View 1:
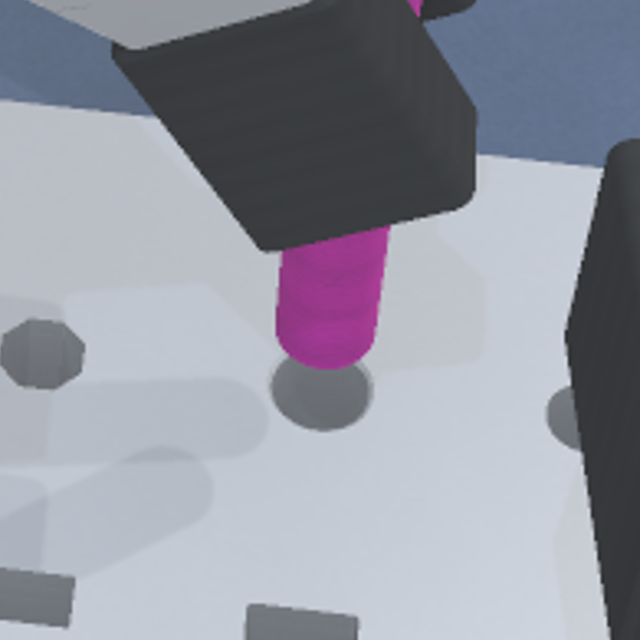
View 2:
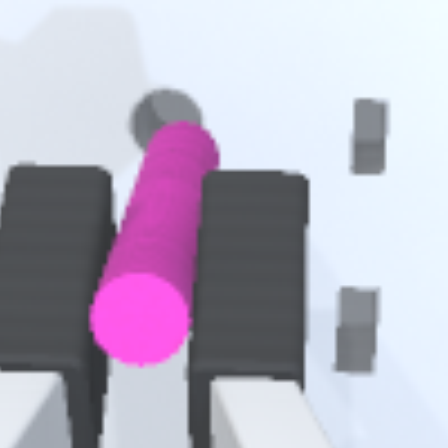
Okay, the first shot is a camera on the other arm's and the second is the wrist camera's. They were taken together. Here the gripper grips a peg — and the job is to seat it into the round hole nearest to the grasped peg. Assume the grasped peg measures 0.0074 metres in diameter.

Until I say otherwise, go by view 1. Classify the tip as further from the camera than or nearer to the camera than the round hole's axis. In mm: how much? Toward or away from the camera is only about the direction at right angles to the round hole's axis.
3.0 mm nearer
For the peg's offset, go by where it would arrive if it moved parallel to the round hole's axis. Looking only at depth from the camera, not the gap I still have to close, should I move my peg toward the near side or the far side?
Toward the far side.
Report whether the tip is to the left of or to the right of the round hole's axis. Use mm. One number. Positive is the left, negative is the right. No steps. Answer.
0.5
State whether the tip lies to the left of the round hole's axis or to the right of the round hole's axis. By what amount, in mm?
0.5 mm left
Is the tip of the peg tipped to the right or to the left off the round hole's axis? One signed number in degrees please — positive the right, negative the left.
2
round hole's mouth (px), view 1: [320, 386]
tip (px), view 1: [325, 327]
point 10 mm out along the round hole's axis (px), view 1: [335, 309]
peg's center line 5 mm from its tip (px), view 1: [329, 288]
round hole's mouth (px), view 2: [166, 125]
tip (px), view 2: [182, 157]
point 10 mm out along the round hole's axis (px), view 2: [155, 145]
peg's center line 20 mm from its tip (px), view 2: [167, 215]
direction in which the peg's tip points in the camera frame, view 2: [0.00, -0.32, 0.95]
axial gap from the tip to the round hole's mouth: 11.6 mm
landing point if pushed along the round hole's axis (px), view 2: [193, 133]
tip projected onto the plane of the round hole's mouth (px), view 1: [309, 417]
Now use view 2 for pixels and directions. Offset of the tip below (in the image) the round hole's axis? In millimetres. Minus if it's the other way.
0.9
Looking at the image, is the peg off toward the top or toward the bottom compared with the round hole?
It's off toward the bottom of the image.
